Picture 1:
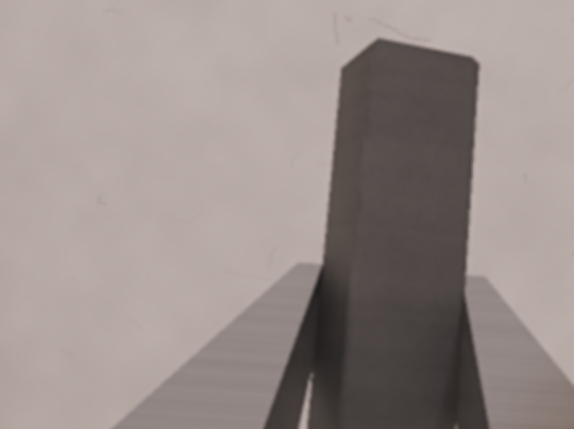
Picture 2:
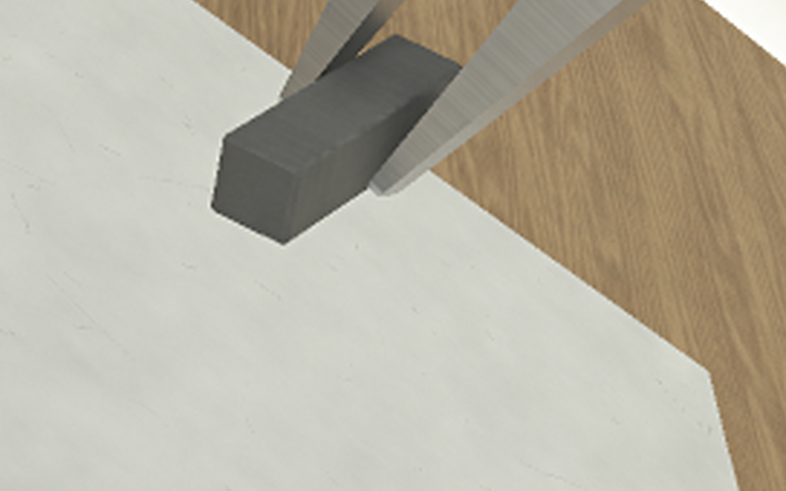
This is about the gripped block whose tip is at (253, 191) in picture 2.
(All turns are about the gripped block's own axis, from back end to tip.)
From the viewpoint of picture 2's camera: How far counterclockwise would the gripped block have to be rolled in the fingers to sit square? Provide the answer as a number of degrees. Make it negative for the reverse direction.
-20
